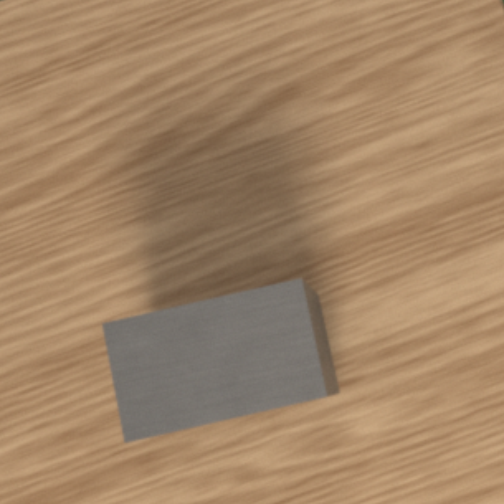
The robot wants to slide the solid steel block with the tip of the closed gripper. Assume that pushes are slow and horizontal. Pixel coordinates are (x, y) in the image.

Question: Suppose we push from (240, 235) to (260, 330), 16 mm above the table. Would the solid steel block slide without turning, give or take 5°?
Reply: No
